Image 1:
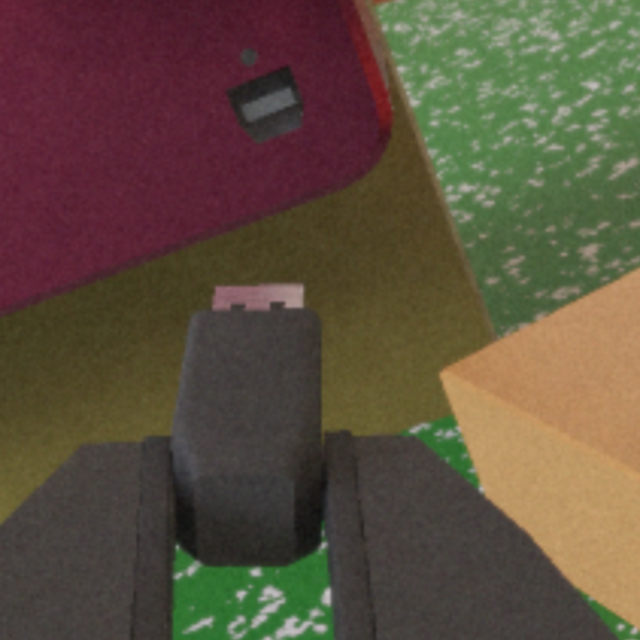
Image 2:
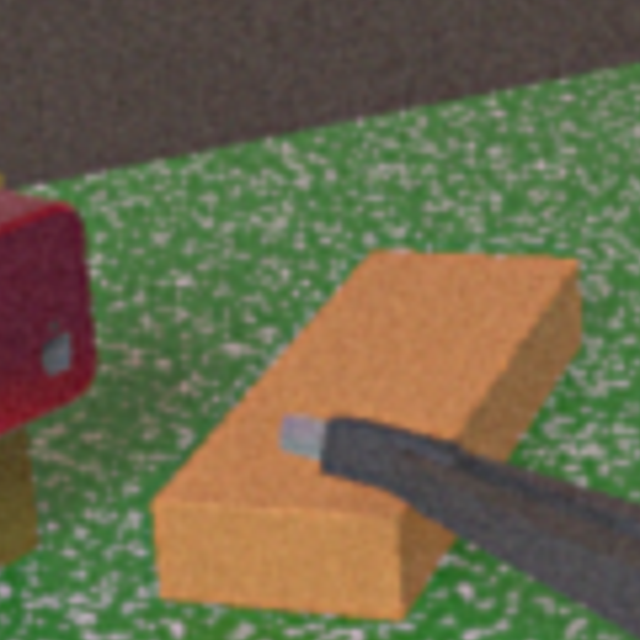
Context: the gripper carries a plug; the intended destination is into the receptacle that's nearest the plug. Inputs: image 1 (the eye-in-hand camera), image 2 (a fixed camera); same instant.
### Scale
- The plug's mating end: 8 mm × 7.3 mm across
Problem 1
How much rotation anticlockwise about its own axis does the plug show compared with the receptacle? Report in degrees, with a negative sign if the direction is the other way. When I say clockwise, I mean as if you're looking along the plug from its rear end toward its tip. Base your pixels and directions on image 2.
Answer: -20

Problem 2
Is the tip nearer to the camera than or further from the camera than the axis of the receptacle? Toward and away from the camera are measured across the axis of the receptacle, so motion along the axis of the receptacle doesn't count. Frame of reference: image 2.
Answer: further

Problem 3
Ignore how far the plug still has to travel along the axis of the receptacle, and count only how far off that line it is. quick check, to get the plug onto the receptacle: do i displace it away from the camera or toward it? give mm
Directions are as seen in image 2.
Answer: toward the camera, 1.2 mm
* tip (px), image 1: [260, 321]
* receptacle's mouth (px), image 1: [268, 106]
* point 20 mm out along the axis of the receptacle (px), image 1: [264, 150]
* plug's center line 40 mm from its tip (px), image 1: [245, 511]
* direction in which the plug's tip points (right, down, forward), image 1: [0.13, -0.39, 0.91]
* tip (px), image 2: [292, 432]
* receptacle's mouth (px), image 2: [56, 354]
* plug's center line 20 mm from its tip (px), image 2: [370, 453]
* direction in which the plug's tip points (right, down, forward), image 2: [-0.68, -0.18, 0.71]
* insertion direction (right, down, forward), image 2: [-0.68, -0.18, 0.71]
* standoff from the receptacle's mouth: 65.9 mm
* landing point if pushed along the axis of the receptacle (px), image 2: [56, 371]
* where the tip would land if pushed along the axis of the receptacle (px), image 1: [274, 134]
